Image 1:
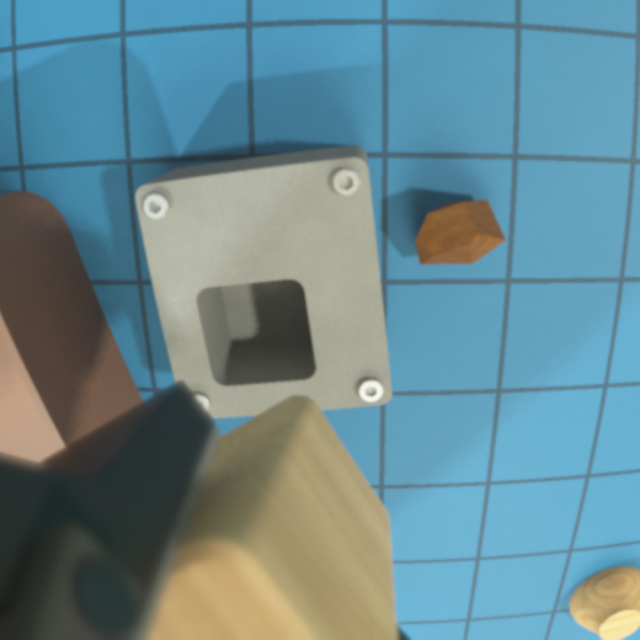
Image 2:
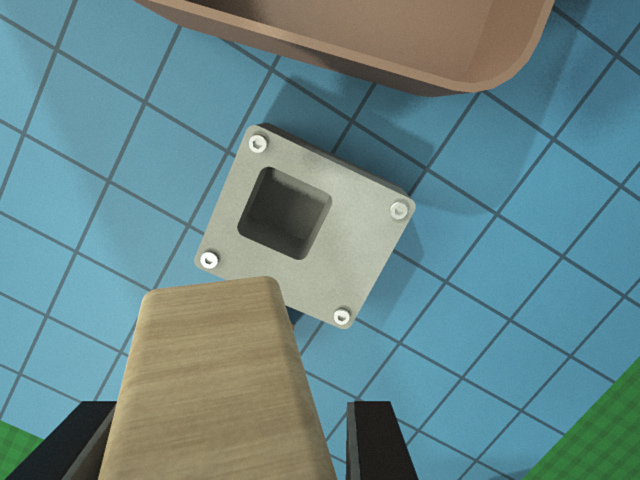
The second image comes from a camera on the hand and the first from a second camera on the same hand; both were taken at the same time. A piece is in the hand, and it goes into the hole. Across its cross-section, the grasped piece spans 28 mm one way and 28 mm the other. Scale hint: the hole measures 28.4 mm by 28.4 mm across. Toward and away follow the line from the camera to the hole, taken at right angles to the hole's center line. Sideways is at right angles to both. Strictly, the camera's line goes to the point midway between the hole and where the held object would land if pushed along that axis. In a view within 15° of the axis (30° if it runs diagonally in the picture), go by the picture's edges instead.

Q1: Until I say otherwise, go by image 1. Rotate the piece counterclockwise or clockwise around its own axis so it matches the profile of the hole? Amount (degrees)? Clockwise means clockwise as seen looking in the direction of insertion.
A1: Clockwise, 25°
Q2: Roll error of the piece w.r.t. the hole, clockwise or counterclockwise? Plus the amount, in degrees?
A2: Counterclockwise, 25°
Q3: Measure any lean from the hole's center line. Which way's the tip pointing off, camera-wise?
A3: Away from the camera.
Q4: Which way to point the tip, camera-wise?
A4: Toward the camera.
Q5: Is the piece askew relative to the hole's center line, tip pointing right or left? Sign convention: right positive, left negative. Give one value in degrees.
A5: 6
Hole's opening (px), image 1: [256, 335]
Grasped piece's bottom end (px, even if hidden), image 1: [281, 497]
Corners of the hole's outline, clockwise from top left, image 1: [193, 288], [302, 277], [318, 378], [214, 387]
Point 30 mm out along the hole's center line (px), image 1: [235, 390]
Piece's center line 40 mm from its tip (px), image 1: [229, 627]
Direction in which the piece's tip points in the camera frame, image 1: [0.02, 0.01, 1.00]
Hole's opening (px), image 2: [284, 214]
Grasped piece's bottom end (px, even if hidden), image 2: [218, 333]
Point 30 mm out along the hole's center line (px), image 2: [273, 239]
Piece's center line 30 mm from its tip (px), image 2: [223, 449]
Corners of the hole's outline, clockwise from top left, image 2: [263, 163], [336, 196], [303, 263], [234, 232]
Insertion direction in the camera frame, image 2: [0.00, -0.29, 0.96]
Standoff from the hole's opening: 64 mm
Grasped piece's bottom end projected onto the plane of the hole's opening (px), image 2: [262, 243]
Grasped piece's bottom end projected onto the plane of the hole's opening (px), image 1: [309, 340]
